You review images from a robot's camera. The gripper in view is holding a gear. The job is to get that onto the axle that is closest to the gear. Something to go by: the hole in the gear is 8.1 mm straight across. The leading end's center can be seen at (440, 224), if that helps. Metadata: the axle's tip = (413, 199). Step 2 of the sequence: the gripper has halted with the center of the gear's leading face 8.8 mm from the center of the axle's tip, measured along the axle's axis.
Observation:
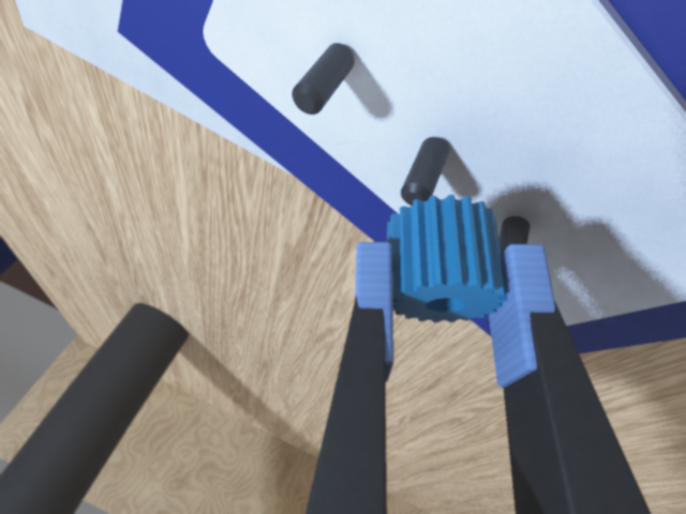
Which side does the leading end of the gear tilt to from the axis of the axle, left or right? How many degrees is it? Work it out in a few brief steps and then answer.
Leading end at (440, 224)
10 mm back along its center line: (443, 266)
If it were straight, that would be at (428, 259)
The difference has a component of 17.3 px right
At about 4.99 px/mm, that's 17.3 / 4.99 = 3.5 mm
Its back end leans asin(3.5 / 10) = 20° that way, so its leading end points left
So: 20 deg left
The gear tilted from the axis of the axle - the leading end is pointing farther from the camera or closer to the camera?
closer
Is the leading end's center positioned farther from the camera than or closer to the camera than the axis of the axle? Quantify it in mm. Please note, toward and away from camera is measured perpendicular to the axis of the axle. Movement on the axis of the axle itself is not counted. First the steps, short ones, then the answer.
Leading end at (440, 224), axle at (413, 199)
Gap along the axis ≈ 8.8 mm
Pushed straight on, it lands at (449, 198)
Its miss has a component of 13.5 px closer to the camera
Scale that way ≈ 3.15 px/mm
Offset = 13.5 / 3.15 = 4.3 mm
So: 4.3 mm closer
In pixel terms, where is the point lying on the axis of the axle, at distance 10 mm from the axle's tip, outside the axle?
(401, 229)
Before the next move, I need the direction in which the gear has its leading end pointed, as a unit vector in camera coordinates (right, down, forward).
[0.04, -0.89, 0.45]
